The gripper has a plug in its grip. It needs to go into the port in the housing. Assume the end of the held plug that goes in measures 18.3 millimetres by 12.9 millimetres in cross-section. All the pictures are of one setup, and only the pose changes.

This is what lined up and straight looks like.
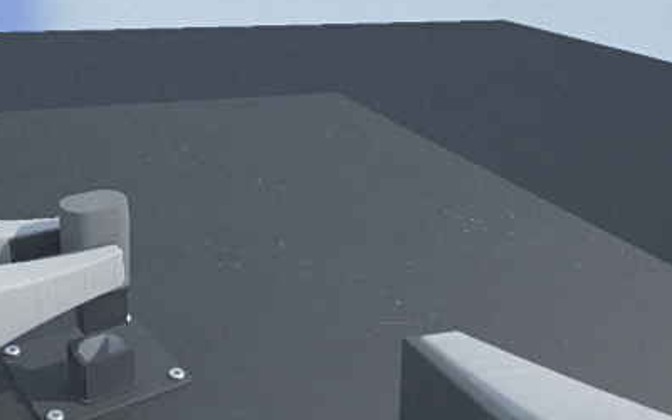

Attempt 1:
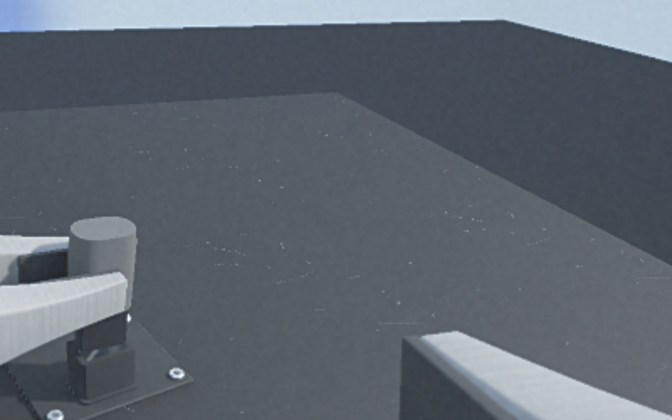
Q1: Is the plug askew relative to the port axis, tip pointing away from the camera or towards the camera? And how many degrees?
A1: Away, 2.6°

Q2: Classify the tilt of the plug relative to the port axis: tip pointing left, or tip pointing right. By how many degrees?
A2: Left, 4.7°

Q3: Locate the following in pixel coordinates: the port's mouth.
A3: [100, 345]

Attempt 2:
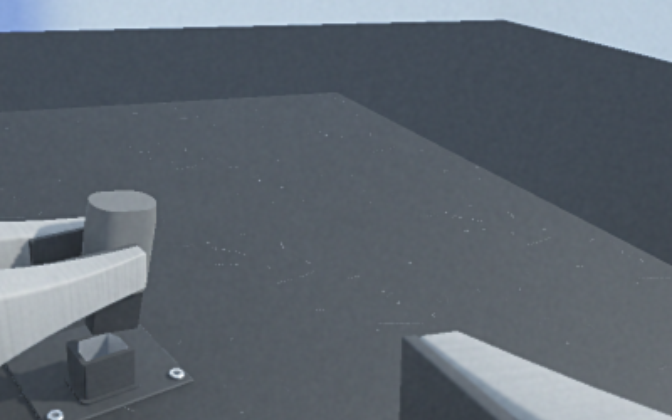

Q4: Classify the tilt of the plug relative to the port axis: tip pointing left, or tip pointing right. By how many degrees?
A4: Left, 7.3°

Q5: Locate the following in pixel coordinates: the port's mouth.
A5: [100, 345]

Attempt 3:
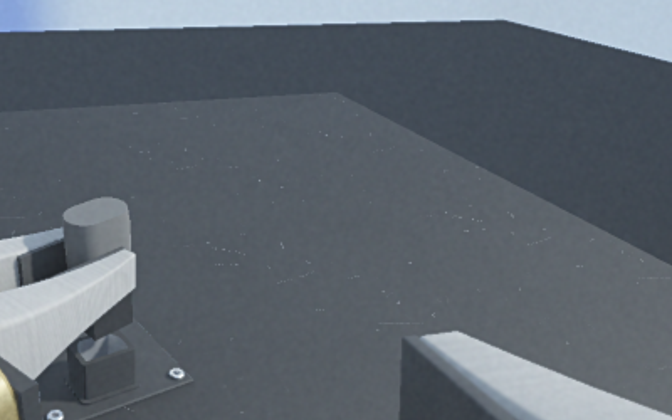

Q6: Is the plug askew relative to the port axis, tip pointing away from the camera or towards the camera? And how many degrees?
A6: Away, 3.3°

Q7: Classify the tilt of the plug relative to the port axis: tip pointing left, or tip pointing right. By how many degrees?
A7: Right, 1.7°

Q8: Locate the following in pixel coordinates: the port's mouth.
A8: [100, 345]

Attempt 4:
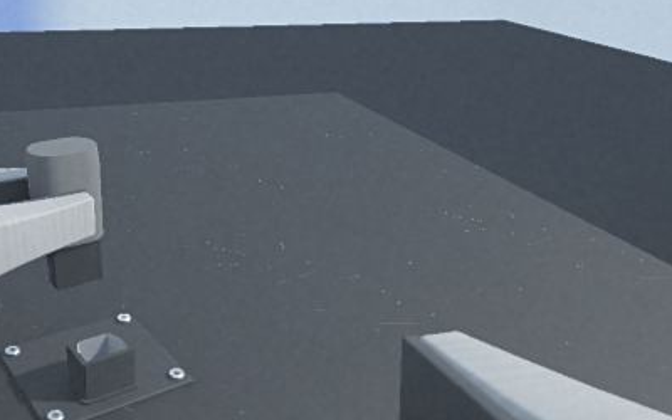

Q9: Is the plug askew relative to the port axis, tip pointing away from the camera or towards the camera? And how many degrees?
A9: Towards, 0.3°

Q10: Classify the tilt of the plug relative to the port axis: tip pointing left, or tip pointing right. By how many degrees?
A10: Right, 0.6°

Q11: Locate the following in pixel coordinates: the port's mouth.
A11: [100, 345]

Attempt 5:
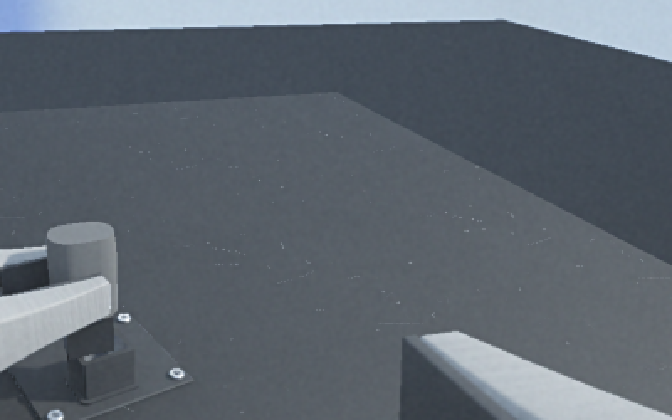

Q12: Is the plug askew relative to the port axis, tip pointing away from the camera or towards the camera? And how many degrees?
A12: 0.0°

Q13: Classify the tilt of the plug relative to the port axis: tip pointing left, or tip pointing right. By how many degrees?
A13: 0.0°

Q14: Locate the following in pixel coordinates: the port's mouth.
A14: [100, 345]

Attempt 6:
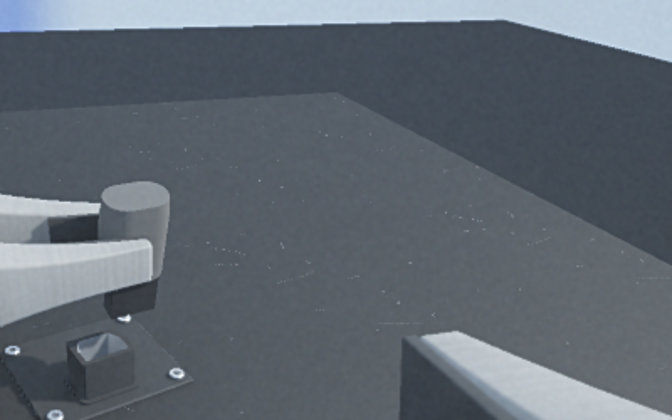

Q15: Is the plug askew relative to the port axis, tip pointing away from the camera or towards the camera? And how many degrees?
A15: Away, 10.7°

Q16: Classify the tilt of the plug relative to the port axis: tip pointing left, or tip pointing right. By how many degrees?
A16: Left, 4.1°

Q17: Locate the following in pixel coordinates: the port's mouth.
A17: [100, 345]
